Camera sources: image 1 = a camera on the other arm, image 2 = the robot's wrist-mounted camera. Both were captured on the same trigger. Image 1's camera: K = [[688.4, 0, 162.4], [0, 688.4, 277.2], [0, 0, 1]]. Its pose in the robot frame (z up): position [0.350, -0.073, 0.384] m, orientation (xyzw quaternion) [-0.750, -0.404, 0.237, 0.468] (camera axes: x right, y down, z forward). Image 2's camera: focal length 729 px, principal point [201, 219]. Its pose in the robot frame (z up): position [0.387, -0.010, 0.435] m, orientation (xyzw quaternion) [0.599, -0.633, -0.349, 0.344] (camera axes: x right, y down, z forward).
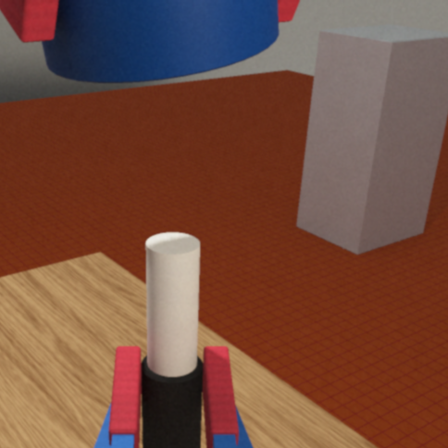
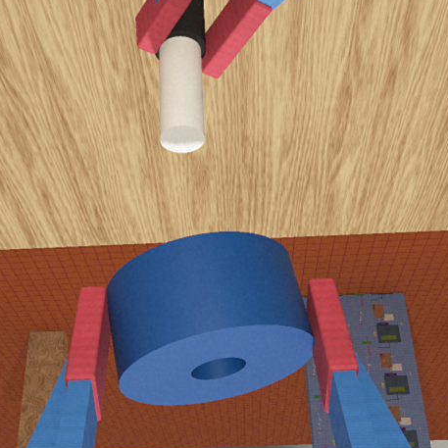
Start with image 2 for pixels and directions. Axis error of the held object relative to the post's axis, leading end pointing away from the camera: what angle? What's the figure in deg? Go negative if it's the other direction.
1

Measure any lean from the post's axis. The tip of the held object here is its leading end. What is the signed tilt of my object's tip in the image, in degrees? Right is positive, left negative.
-9°

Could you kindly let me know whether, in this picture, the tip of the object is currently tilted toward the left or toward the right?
The tip is tilted toward the left.
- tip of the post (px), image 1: [173, 243]
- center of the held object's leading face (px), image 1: [161, 46]
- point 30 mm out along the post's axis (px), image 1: [174, 89]
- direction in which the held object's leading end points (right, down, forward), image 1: [0.13, 0.84, 0.53]
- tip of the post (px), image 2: [182, 139]
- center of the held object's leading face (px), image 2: [199, 280]
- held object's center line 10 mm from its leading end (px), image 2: [208, 323]
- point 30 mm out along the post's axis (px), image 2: [185, 250]
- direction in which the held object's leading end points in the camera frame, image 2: [-0.20, -0.84, 0.51]
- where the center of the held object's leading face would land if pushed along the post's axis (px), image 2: [194, 138]
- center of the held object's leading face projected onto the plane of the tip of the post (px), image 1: [161, 246]

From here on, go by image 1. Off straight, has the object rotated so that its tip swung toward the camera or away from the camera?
Away from the camera

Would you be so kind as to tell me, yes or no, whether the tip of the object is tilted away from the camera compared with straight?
Yes

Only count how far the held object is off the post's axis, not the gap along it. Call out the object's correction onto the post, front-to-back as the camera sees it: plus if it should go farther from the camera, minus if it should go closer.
+1.7 mm

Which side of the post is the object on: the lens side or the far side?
the lens side
